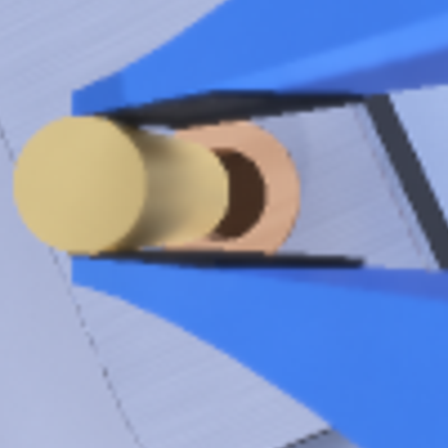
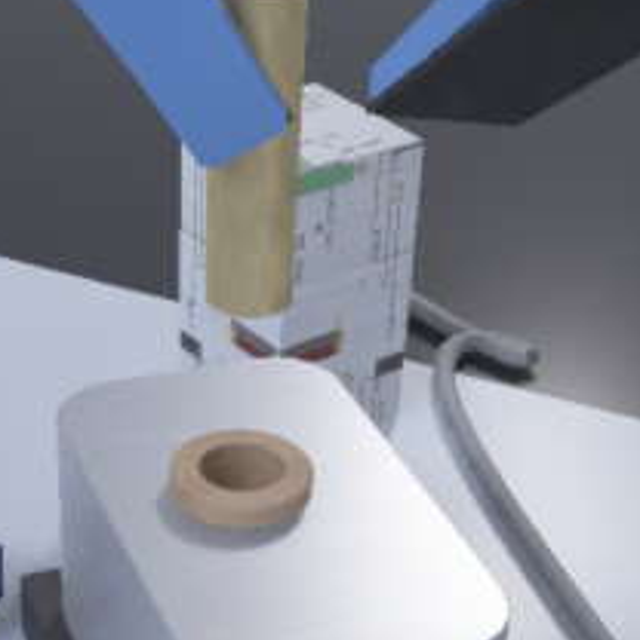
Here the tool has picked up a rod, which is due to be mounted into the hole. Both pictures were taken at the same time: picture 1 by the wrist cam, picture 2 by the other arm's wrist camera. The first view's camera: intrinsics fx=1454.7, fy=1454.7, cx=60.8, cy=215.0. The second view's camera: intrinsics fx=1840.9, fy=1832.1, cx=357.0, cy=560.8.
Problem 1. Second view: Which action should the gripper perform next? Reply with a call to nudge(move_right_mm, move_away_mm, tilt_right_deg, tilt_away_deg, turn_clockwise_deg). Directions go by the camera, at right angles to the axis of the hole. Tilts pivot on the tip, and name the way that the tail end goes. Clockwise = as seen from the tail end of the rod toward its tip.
nudge(-0.1, 0.0, 0, 0, 0)
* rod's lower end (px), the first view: [178, 191]
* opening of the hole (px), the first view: [219, 194]
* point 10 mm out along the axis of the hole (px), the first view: [207, 193]
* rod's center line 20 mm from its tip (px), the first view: [143, 189]
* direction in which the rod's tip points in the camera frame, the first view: [0.27, 0.00, 0.96]
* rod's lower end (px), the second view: [248, 297]
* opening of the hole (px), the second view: [241, 466]
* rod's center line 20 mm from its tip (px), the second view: [252, 170]
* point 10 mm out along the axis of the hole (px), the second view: [243, 412]
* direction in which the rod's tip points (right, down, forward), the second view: [-0.06, 0.80, 0.59]
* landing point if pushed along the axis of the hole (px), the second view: [242, 466]
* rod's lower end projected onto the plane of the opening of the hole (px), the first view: [218, 194]
